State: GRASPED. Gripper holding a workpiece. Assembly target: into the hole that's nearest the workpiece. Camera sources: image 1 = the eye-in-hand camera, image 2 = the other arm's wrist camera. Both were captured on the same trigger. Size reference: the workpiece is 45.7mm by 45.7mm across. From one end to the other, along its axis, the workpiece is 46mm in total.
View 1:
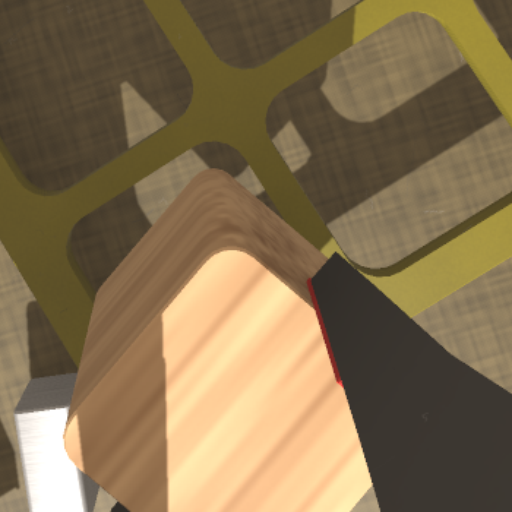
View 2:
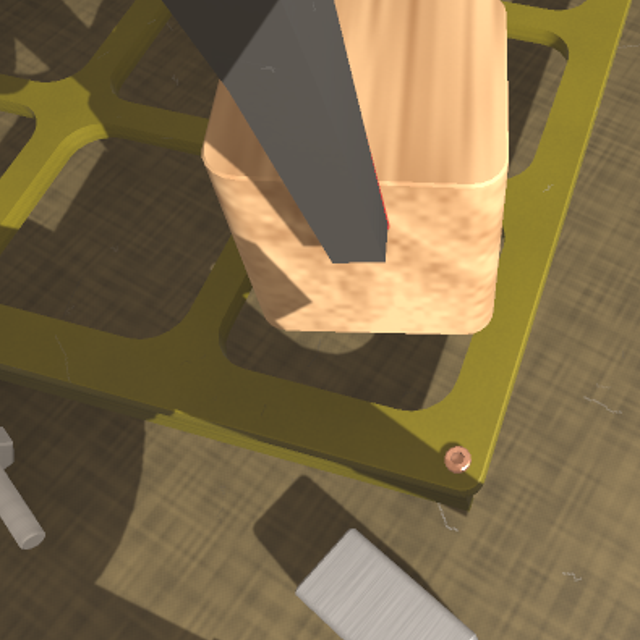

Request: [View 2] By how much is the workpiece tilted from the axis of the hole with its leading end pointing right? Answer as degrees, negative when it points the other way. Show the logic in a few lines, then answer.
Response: Leading end at (385, 239)
30 mm back along its center line: (373, 140)
If it were straight, that would be at (359, 143)
The difference has a component of 15.3 px right
At about 5.65 px/mm, that's 15.3 / 5.65 = 2.7 mm
Its back end leans asin(2.7 / 30) = 5° that way, so its leading end points left
Final answer: -5

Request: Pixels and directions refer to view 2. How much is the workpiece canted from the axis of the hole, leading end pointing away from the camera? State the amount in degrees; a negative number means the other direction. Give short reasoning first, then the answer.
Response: If it were straight, the workpiece would be seen about 36° from end-on
It's seen about 36° from end-on
Its back end leans 36 - 36 = 0°
Final answer: 0

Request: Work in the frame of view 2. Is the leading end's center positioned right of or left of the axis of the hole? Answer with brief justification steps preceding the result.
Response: Leading end at (385, 239), hole at (366, 282)
Gap along the axis ≈ 10.5 mm
Pushed straight in, it lands at (392, 266)
Its miss has a component of 29.5 px right
Scale that way ≈ 4.56 px/mm
Offset = 29.5 / 4.56 = 6.5 mm
Final answer: Right

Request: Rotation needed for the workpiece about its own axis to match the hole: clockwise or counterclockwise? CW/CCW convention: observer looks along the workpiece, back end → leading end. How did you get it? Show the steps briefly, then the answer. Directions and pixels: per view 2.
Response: Across its leading end, its midline runs from (274, 236) to (493, 242)
Matched to the hole, that would run from (283, 211) to (488, 268)
So it's rolled about 17° counterclockwise
Final answer: Clockwise

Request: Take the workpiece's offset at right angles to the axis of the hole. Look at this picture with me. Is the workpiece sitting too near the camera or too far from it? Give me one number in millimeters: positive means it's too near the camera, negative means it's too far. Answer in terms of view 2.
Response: -2.2 mm

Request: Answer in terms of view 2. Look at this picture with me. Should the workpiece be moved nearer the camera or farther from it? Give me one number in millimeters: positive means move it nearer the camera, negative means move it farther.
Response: +2.2 mm
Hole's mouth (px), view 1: (194, 271)
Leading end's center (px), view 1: (220, 293)
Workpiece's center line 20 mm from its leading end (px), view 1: (228, 340)
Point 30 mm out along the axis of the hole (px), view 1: (187, 332)
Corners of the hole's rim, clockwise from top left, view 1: (52, 236), (224, 126), (341, 308), (163, 417)
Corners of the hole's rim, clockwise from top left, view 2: (302, 166), (514, 213), (442, 421), (202, 357)
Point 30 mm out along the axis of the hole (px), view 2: (338, 198)
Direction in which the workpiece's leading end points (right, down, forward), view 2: [-0.07, 0.51, 0.86]
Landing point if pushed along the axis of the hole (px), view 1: (220, 274)
